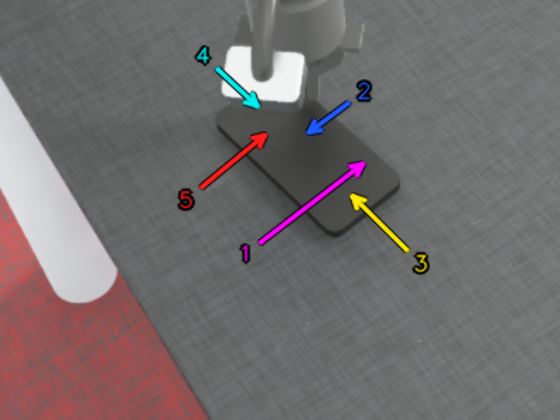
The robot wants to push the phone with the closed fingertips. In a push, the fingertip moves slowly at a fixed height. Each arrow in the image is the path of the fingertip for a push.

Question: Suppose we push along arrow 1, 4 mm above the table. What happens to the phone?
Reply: It slides, and turns counterclockwise by about 40° (seen from above).
